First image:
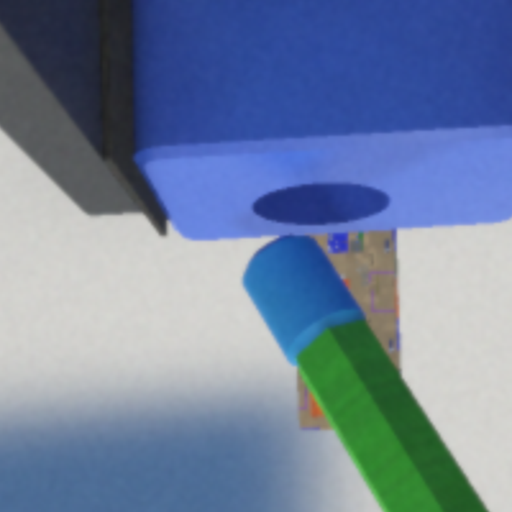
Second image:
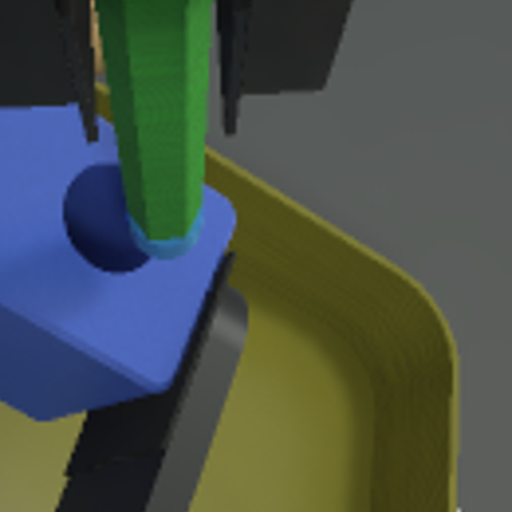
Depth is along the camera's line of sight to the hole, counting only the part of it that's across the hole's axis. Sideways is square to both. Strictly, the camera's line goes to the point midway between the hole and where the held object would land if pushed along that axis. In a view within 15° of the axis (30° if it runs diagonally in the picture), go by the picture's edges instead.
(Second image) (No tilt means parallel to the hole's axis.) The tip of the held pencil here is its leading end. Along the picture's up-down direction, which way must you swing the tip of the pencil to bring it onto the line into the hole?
Upward
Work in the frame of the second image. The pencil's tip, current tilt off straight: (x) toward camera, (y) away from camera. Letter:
y
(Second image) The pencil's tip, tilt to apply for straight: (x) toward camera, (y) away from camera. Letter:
x
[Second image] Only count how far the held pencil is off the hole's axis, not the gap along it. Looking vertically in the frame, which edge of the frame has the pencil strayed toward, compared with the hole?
The bottom edge
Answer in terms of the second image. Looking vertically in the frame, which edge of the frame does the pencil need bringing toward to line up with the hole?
The top edge
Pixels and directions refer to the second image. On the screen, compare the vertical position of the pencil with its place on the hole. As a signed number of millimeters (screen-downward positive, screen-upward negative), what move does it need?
-3 mm
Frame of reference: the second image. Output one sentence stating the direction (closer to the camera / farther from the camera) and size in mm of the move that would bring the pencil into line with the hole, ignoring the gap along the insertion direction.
Move it 3 mm closer to the camera.
